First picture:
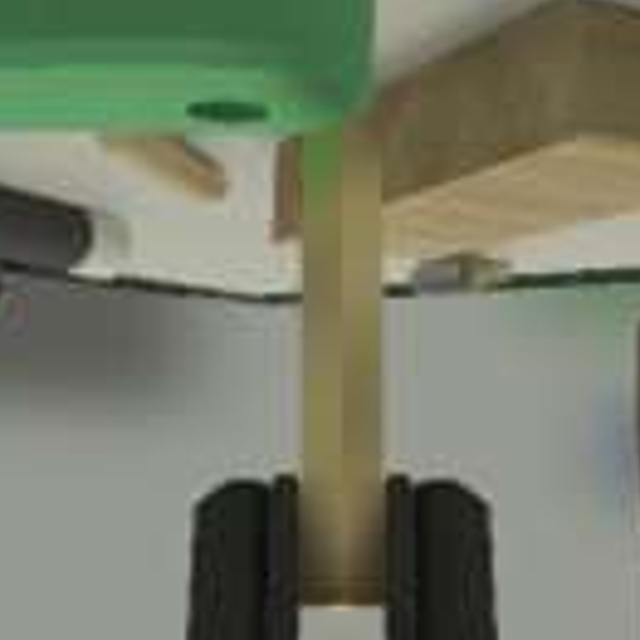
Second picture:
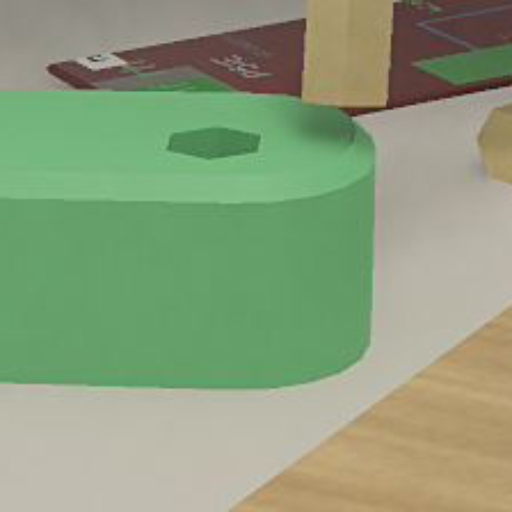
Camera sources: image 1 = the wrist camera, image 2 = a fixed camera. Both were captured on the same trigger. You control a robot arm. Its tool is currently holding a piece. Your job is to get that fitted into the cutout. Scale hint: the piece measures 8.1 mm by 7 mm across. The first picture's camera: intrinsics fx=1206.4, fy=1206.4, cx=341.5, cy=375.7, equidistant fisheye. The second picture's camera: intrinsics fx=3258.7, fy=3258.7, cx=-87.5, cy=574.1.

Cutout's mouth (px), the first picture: (227, 112)
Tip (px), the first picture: (341, 141)
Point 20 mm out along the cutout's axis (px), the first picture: (217, 324)
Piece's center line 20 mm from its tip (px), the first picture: (341, 353)
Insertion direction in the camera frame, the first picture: [0.03, -1.00, 0.05]
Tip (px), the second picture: (344, 101)
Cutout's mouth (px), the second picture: (213, 142)
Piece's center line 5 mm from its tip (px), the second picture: (348, 41)
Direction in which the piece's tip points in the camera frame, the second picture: [-0.03, 0.96, 0.26]
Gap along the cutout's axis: 3.2 mm
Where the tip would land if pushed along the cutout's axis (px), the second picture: (343, 136)
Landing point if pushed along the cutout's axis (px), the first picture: (343, 108)
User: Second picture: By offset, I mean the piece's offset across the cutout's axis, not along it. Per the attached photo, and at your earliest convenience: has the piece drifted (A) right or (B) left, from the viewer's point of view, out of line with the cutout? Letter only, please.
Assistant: A
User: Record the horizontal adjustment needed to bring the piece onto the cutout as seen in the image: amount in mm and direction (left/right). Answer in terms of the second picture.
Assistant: 10.9 mm left
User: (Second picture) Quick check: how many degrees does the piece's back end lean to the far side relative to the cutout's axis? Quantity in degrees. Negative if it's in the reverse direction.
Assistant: +11
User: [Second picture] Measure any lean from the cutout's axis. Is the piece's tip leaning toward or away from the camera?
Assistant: It's leaning toward the camera.
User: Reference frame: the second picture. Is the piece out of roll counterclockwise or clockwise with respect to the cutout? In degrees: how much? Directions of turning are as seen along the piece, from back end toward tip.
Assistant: 0 degrees
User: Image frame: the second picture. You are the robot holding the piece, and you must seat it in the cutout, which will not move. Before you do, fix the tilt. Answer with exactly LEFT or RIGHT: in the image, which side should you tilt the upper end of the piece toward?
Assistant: LEFT
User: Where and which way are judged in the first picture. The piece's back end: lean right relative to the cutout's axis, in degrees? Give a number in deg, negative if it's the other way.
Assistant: +1
